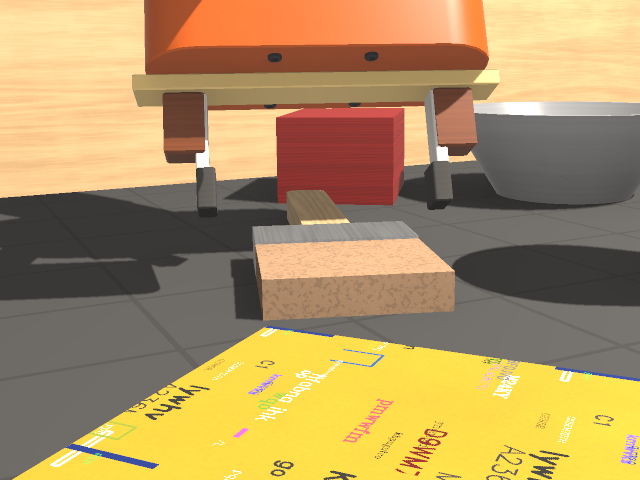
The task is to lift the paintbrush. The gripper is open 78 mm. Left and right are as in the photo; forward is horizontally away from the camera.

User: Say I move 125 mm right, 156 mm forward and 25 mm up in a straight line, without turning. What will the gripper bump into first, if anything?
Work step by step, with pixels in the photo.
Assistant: Path of the gripper's tip: (325, 208) to (554, 108)
Height above the table: 19 mm to 45 mm
After 87 mm, a finger hits the bowl at (553, 115).
Answer: The bowl
